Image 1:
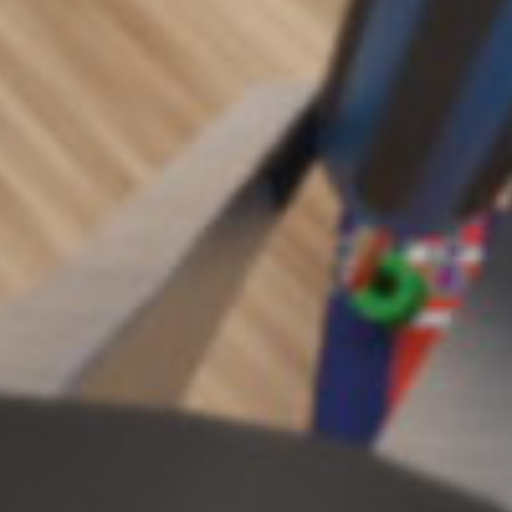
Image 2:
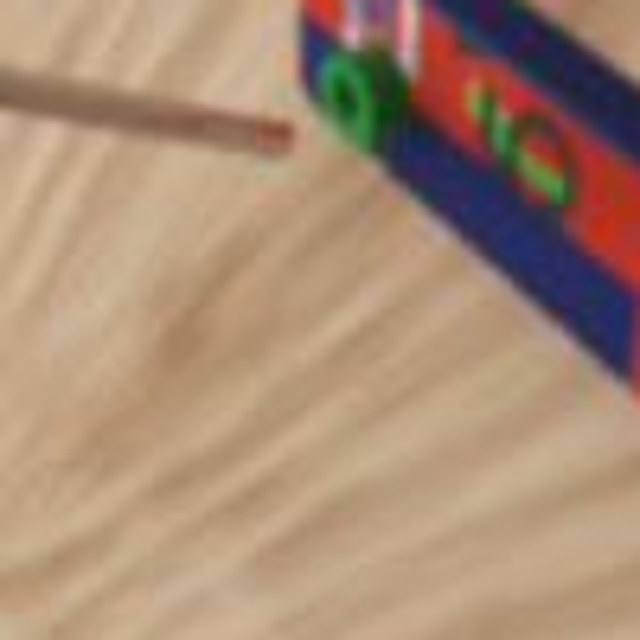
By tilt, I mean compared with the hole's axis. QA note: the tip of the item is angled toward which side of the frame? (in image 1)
Left
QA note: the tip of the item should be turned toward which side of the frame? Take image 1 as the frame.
Right
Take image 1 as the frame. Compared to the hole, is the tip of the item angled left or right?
Left.
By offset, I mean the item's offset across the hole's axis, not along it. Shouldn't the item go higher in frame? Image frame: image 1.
Yes
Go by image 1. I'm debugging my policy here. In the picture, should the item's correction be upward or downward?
Upward
